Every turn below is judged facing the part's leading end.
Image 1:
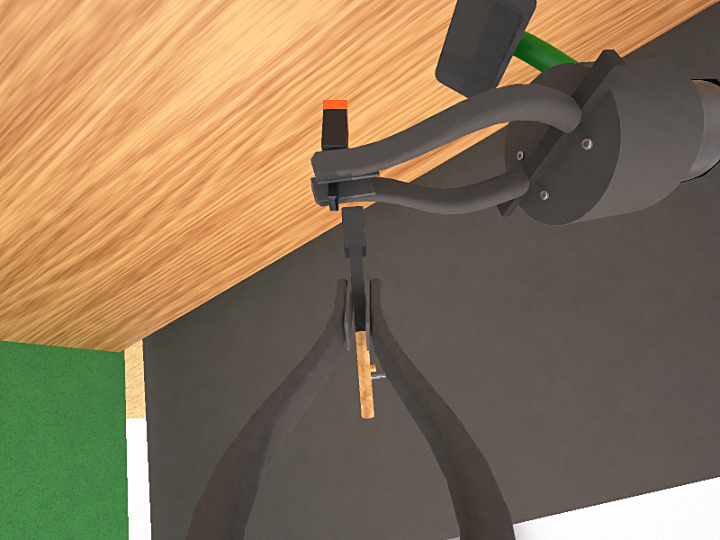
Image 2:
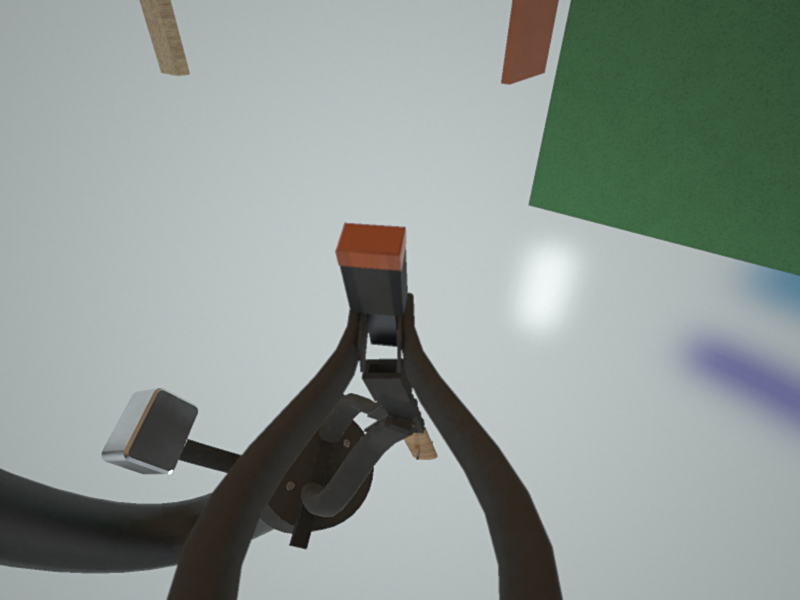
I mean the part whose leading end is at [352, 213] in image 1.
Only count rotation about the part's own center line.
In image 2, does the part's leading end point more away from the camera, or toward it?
toward
